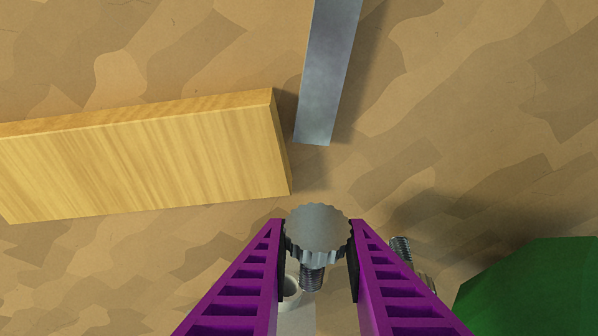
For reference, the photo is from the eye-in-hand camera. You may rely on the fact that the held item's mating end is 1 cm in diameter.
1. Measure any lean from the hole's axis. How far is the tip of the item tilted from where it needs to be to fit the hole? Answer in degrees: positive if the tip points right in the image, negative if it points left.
+8°

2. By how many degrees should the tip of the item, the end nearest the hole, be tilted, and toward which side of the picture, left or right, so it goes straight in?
8° to the left

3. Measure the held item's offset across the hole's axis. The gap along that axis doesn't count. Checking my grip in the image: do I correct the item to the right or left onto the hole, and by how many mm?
Left, 9 mm

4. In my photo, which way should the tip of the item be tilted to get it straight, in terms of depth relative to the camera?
Toward the camera
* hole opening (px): (285, 285)
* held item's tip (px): (310, 282)
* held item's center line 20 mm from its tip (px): (314, 251)
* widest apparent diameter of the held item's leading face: 24 px
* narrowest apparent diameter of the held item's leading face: 20 px
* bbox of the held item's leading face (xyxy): [298, 273, 322, 293]
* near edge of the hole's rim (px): (280, 295)
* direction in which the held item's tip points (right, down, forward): [-0.06, 0.75, 0.65]
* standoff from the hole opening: 8 mm
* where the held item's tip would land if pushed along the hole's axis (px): (305, 294)
